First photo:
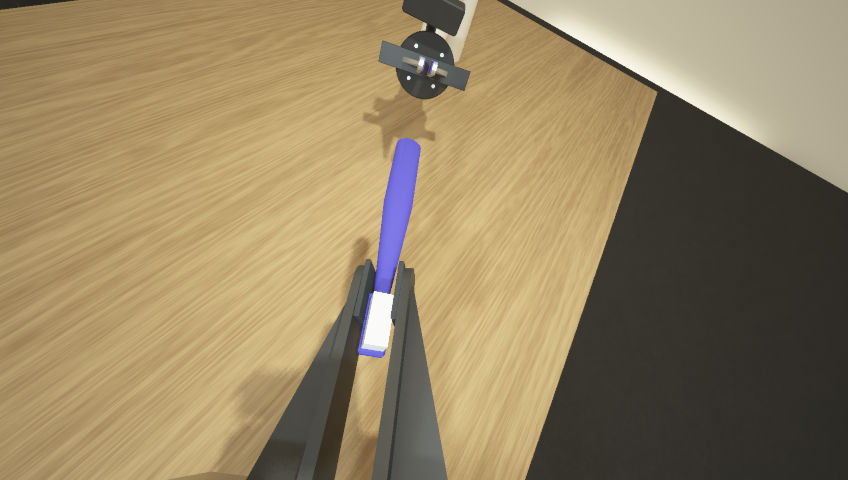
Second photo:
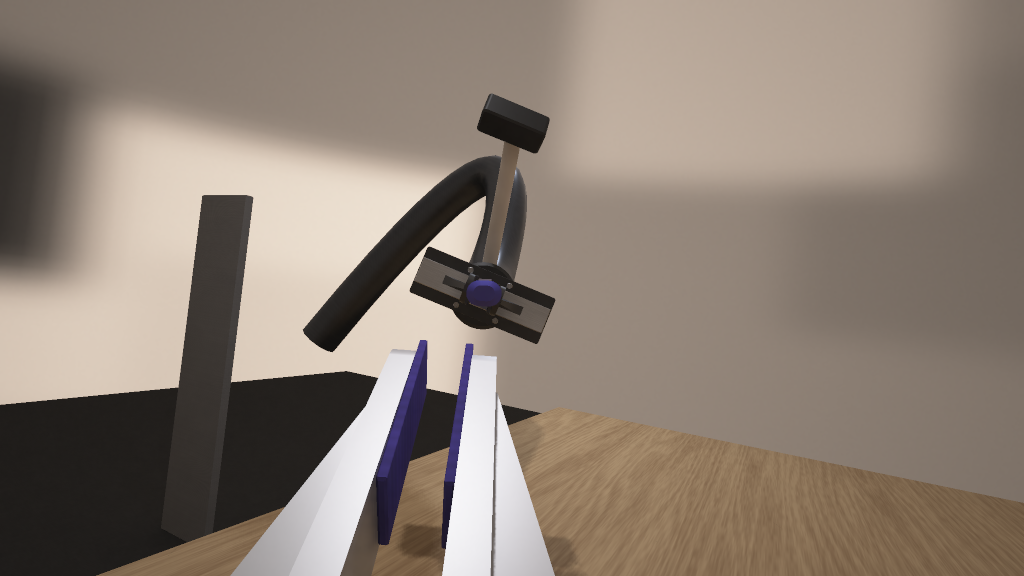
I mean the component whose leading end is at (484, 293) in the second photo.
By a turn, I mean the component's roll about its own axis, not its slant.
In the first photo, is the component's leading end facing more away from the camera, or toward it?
Away

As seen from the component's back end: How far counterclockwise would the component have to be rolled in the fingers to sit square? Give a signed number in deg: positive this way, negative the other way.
20

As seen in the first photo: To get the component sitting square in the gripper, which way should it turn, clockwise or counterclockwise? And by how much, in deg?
20 degrees counterclockwise

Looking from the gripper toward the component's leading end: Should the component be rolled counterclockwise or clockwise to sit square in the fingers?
Counterclockwise

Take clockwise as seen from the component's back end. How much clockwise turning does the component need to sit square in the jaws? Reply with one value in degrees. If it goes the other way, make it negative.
-20
